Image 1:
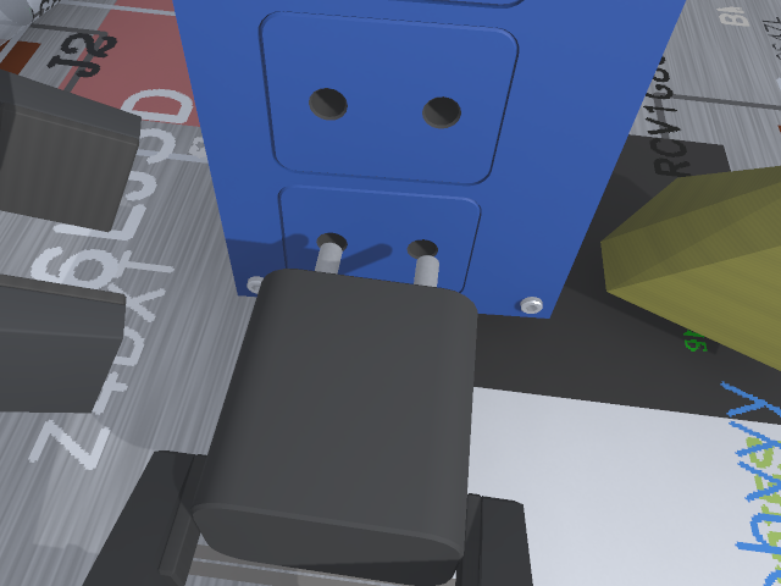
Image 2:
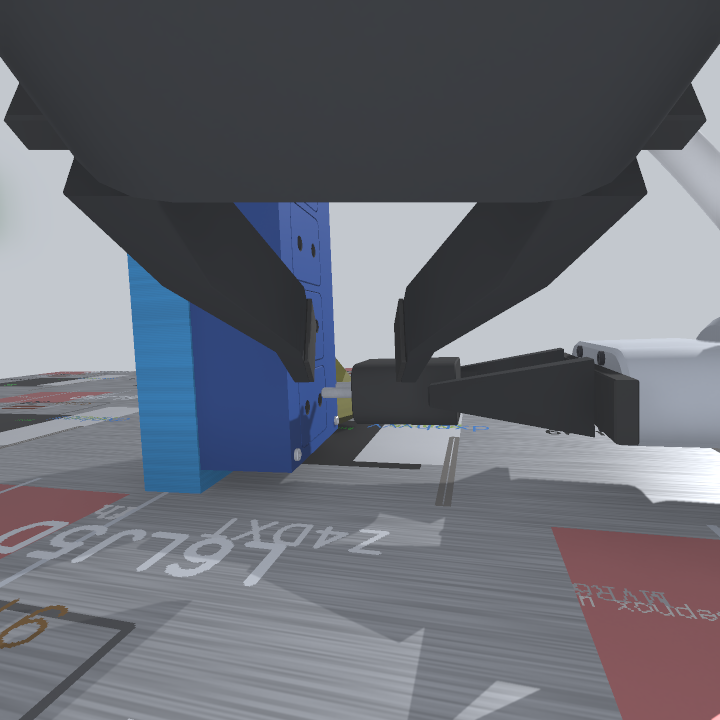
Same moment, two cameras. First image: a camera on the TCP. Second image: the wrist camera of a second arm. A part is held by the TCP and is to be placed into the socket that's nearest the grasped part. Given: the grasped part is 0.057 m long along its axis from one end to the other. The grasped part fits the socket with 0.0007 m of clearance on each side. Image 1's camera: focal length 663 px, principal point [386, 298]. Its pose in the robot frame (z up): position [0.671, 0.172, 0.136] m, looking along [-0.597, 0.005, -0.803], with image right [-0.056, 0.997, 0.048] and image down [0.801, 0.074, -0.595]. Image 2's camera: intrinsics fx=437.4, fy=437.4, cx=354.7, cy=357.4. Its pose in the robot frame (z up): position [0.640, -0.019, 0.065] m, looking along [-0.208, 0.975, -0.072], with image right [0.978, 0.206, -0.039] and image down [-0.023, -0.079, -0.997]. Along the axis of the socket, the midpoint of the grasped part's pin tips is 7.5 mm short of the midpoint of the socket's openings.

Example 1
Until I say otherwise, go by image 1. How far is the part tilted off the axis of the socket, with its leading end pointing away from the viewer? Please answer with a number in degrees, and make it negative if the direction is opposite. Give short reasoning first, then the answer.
Leading end at [379, 254]
50 mm back along its center line: [334, 505]
If it were straight, that would be at [359, 508]
The difference has a component of 0.8 px toward the viewer
At about 2.28 px/mm, that's 0.8 / 2.28 = 0.4 mm
Its tail end leans asin(0.4 / 50) = 0° that way
So: 0

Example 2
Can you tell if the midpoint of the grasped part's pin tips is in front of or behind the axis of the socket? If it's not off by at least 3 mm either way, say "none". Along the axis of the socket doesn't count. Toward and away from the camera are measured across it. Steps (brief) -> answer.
Image 1: leading end at [379, 254], socket at [377, 246]
Image 2: leading end at [329, 389], socket at [314, 403]
Let g be the gap along the axis, d the offset away from image 1's camera, and s the offset to the right in image 1
s ≈ 0.6 mm
In image 1 it looks 1.5 mm out along the axis: 0.75 g + 0.66 d = 1.5
In image 2 it looks -6.3 mm across the axis (down is positive): 0.99 d - 0.16 s = -6.3
Solving: g = 7.5 mm, d = -6.3 mm
So: in front

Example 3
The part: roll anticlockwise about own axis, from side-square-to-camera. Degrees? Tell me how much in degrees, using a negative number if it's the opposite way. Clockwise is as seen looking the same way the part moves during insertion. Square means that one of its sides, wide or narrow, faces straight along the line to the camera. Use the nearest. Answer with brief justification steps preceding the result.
Across its leading end, its midline runs from [321, 246] to [438, 262]
Square to the camera, that would run from [321, 244] to [438, 265]
So it's rolled about 4° anticlockwise
So: +4

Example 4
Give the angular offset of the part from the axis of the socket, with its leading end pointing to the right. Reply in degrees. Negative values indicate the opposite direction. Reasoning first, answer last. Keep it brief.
Leading end at [379, 254]
50 mm back along its center line: [334, 505]
If it were straight, that would be at [359, 508]
The difference has a component of 24.5 px to the left
At about 6.68 px/mm, that's 24.5 / 6.68 = 3.7 mm
Its tail end leans asin(3.7 / 50) = 4° that way, so its leading end points to the right
So: +4
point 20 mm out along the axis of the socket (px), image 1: [370, 325]
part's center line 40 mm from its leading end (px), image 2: [418, 389]
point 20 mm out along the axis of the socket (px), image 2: [357, 403]
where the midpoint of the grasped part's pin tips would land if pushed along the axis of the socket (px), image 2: [313, 389]
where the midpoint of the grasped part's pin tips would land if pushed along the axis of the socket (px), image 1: [382, 226]

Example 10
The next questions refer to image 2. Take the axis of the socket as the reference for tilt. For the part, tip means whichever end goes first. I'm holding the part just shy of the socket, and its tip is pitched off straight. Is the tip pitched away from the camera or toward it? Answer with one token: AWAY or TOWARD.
AWAY

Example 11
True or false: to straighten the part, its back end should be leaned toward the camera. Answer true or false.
false
